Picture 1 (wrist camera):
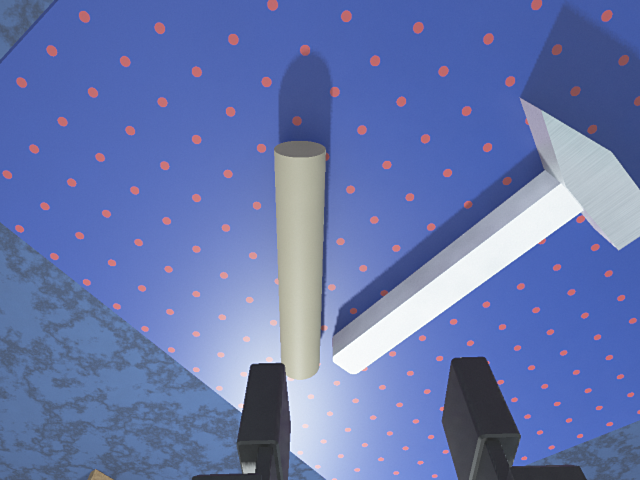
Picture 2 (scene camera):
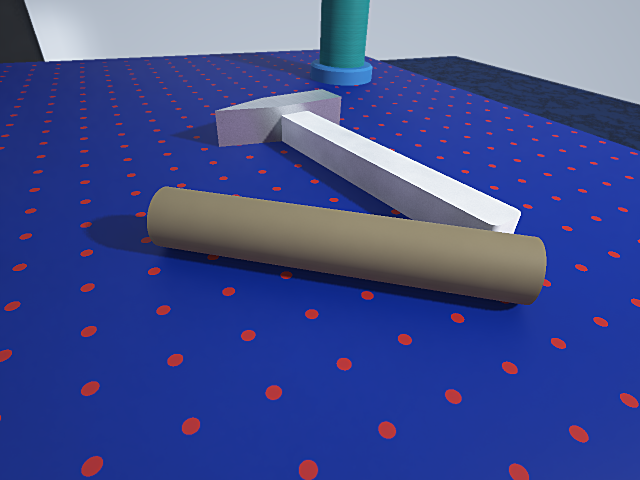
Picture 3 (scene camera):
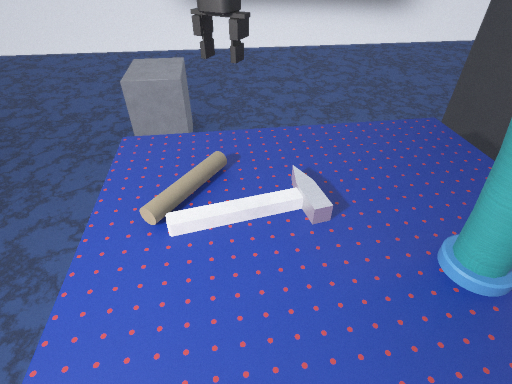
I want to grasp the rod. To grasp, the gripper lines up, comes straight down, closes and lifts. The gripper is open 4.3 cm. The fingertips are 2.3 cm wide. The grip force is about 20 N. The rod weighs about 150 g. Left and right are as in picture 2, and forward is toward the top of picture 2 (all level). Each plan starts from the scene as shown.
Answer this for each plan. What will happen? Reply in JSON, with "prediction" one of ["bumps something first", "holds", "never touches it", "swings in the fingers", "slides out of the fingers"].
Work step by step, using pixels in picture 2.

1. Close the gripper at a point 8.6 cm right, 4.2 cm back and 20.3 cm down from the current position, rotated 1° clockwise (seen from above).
Open fingertips: [333, 289] and [343, 240]
Their height above the table: 0.3 cm
Way in: clear.
The fingers overlap it by 3.0 cm from their tips.
Width at the pads: 3.3 cm
Once gripped, the pads press on it head-on.
Weight: about 150 g
Center of mass: [335, 241], 0.3 cm horizontally from the middle of where it's gripped
The pads can hold that.
Answer: {"prediction": "holds"}

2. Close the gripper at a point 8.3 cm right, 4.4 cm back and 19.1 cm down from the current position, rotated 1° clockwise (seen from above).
Open fingertips: [328, 273] and [339, 225]
Their height above the table: 1.4 cm
Way in: clear.
The fingers overlap it by 1.8 cm from their tips.
Width at the pads: 3.3 cm
Once gripped, the pads press on it head-on.
Weight: about 150 g
Center of mass: [335, 241], 0.0 cm horizontally from the middle of where it's gripped
The pads can hold that.
Answer: {"prediction": "holds"}

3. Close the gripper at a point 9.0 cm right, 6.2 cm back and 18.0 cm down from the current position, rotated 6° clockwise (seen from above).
Open fingertips: [342, 280] and [359, 226]
Their height above the table: 2.6 cm
Way in: a finger hits the rod at [384, 219].
Answer: {"prediction": "bumps something first"}
